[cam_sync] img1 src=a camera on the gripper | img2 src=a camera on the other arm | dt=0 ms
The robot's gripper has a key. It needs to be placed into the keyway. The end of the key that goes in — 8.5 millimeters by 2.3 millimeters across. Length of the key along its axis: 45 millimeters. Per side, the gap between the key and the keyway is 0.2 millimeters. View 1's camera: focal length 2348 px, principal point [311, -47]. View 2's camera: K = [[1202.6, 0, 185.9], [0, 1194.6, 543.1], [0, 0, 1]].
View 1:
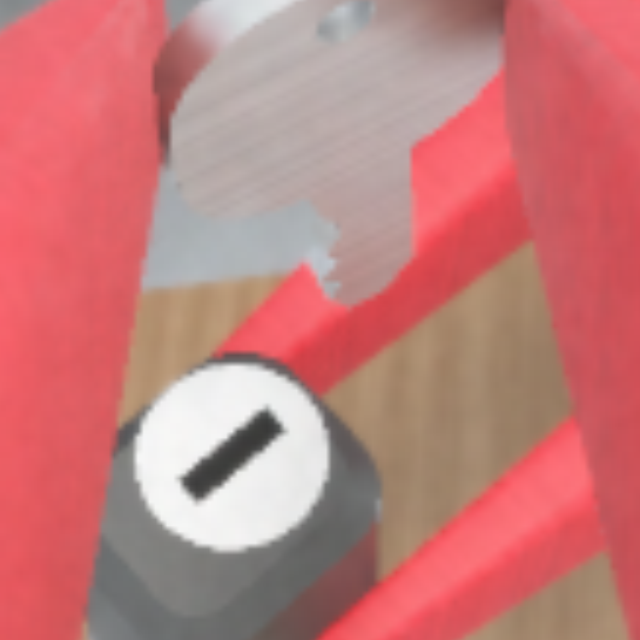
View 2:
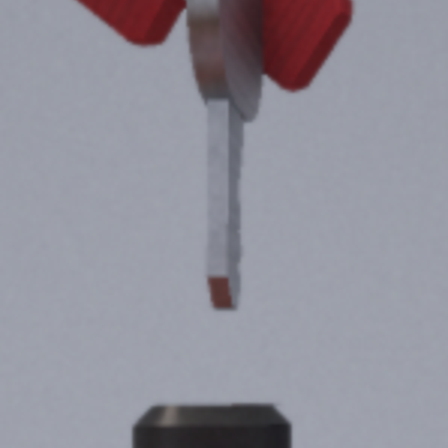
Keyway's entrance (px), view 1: [232, 454]
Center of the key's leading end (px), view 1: [358, 287]
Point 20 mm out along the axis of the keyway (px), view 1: [218, 346]
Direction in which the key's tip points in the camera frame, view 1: [0.05, 0.54, 0.84]
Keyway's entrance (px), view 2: [222, 405]
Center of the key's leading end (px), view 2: [225, 309]
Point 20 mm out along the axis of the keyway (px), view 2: [220, 236]
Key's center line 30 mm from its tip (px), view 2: [227, 28]
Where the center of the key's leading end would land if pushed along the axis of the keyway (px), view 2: [225, 403]
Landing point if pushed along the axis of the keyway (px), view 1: [358, 345]
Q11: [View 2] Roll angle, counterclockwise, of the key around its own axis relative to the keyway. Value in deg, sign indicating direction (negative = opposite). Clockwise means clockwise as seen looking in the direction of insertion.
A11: -13.5
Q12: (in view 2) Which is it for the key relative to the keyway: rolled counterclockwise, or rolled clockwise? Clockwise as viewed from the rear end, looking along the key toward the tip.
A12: Clockwise
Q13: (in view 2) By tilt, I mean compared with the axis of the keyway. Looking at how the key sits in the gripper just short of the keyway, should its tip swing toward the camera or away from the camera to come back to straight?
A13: Its tip should swing 1.9° away from the camera.
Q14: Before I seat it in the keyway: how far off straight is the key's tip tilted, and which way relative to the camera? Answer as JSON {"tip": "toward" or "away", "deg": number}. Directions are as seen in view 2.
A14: {"tip": "toward", "deg": 1.9}
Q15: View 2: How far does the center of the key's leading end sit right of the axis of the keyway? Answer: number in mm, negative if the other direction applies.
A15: 0
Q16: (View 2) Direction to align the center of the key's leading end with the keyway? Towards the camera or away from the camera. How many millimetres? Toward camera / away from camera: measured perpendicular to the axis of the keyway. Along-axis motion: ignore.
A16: Away, 13 mm
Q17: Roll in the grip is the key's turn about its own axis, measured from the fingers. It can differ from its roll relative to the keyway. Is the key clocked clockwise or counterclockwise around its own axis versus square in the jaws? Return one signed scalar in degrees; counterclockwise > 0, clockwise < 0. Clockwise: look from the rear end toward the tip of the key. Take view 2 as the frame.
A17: +27.7
